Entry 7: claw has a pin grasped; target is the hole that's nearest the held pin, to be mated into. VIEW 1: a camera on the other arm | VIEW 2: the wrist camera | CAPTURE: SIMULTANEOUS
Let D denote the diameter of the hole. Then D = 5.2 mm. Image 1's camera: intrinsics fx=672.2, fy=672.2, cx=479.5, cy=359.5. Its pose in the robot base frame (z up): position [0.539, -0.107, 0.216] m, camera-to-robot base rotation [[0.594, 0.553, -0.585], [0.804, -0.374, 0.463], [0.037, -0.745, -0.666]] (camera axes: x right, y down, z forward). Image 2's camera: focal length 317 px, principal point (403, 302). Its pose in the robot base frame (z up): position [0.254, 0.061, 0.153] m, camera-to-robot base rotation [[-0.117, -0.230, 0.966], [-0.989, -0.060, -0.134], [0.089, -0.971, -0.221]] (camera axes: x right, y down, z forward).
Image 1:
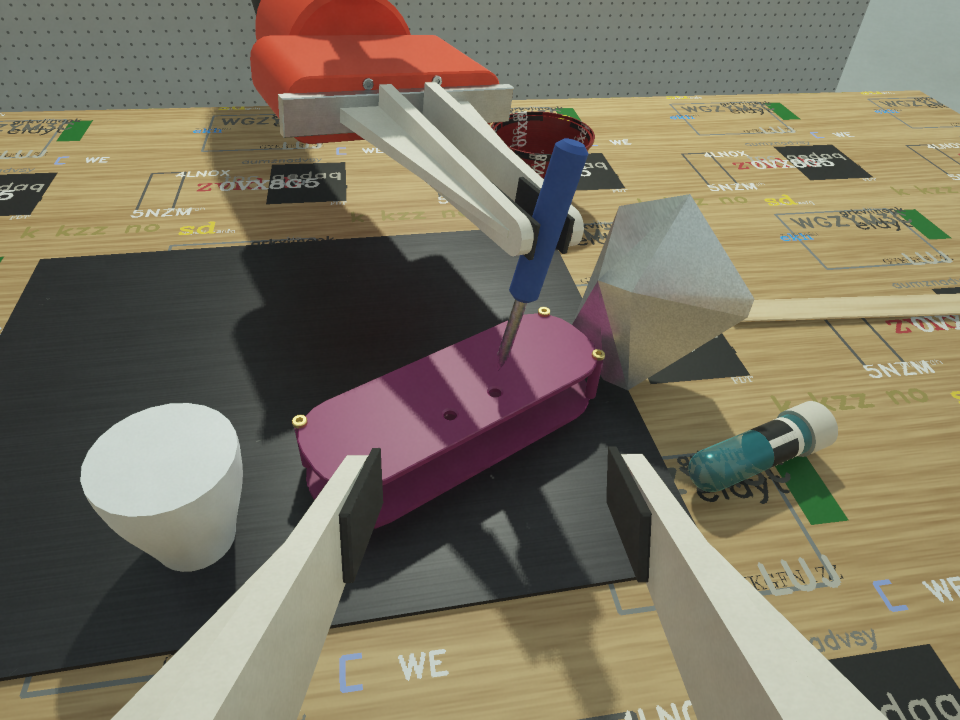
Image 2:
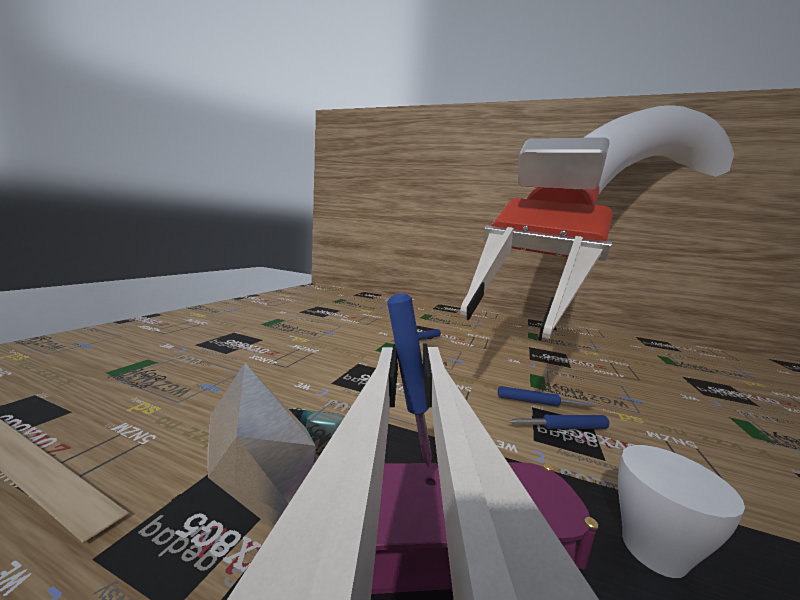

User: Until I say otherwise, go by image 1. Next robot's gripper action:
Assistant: Swing the pin's tail end 12 degrees left and 9 degrees toward the camera, pivoting on its tip. Move the pin 0.5 mm left and 2.7 mm toward the camera. Then slide it straight in.
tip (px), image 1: (498, 370)
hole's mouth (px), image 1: (495, 391)
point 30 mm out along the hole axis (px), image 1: (499, 334)
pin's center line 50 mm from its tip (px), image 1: (535, 258)
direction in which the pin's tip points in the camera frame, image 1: [-0.25, 0.81, 0.54]
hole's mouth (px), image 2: (430, 480)
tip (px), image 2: (429, 468)
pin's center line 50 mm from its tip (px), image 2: (413, 380)
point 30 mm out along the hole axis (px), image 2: (437, 430)
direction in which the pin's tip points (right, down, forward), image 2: [0.17, 0.96, 0.23]
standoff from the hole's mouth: 9.2 mm
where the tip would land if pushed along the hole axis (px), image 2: (427, 483)
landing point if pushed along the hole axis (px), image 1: (496, 387)

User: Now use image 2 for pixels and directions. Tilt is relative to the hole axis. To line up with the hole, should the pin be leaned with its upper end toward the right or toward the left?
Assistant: Its upper end should be leaned toward the right.

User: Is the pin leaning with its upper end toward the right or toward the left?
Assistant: Its upper end is leaning toward the left.
